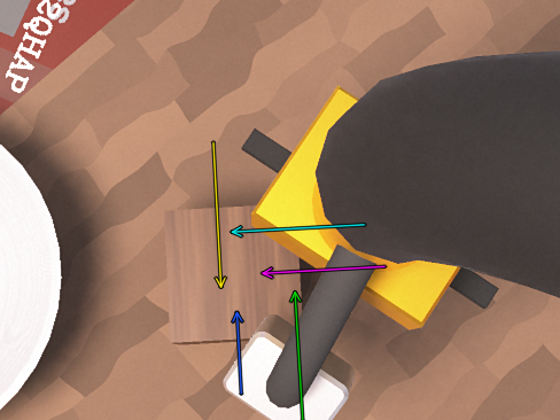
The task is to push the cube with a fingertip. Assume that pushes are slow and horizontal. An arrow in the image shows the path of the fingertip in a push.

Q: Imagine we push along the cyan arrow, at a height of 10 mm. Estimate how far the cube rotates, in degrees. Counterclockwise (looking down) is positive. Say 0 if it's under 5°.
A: 50
